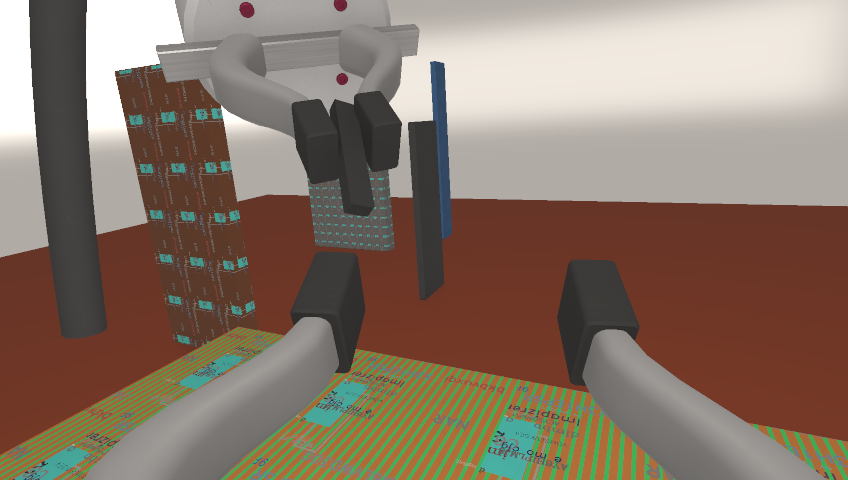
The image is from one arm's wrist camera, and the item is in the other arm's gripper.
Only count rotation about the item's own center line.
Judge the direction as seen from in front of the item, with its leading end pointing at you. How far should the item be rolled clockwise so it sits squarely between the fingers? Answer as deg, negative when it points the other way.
-20
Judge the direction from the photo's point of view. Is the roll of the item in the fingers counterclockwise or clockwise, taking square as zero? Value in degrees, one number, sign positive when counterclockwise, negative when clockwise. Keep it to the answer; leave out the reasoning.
-20
